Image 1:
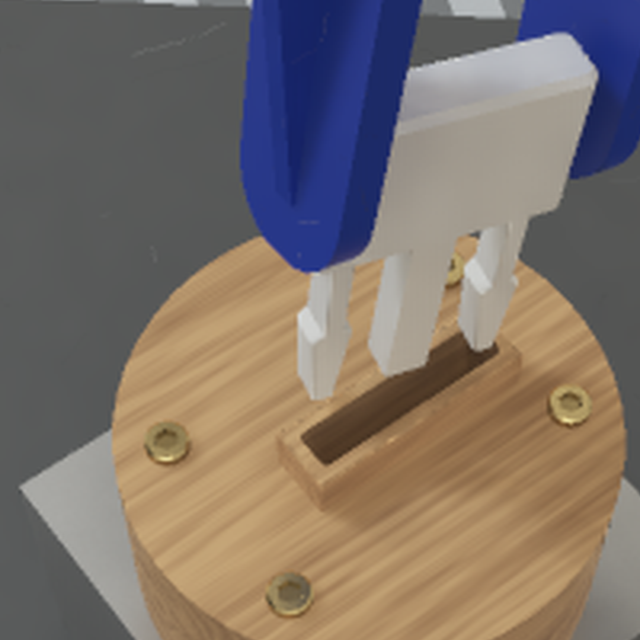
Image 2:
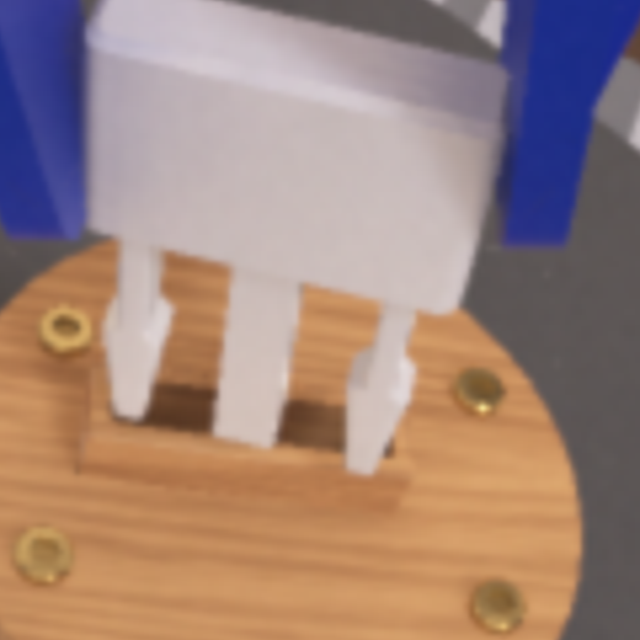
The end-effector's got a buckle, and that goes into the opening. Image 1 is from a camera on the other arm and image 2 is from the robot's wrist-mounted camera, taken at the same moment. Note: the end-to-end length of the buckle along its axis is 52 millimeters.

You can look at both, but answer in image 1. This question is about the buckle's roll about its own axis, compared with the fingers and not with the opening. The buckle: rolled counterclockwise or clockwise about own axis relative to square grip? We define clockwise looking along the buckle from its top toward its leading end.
Clockwise

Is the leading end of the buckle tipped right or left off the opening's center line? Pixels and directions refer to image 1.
Left

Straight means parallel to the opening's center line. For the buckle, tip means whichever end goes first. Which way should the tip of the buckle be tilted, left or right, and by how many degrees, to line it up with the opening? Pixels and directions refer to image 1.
Right, 6 degrees

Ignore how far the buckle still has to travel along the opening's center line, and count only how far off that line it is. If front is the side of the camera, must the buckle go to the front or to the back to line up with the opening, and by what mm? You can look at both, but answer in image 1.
To the front, 3.4 mm.

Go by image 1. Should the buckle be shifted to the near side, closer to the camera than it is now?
Yes

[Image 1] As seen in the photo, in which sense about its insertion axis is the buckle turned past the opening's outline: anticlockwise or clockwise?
clockwise

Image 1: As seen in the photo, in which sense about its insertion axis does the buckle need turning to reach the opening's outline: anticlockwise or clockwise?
anticlockwise

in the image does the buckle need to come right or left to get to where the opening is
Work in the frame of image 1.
right

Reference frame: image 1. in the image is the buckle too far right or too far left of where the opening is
too far left

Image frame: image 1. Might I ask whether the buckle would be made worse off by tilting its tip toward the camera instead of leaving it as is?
Yes

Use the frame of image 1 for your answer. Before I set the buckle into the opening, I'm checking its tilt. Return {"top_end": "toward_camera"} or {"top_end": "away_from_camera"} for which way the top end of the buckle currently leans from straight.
{"top_end": "away_from_camera"}
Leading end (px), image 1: (396, 357)
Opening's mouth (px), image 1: (401, 392)
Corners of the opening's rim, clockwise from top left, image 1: (297, 435), (475, 321), (502, 351), (324, 468)
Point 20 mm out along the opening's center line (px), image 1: (407, 313)
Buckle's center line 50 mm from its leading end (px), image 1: (454, 97)
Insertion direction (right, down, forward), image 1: [-0.04, 0.45, 0.89]
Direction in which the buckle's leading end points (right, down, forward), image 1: [-0.14, 0.52, 0.84]
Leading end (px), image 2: (248, 422)
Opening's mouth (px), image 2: (254, 417)
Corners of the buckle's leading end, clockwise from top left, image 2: (128, 369), (382, 431), (372, 476), (113, 412)
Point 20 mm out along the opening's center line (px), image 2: (299, 302)
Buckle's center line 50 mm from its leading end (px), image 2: (300, 69)
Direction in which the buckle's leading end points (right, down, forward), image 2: [-0.14, 0.66, 0.74]
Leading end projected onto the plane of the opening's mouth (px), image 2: (241, 441)
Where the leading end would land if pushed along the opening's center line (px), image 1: (395, 371)
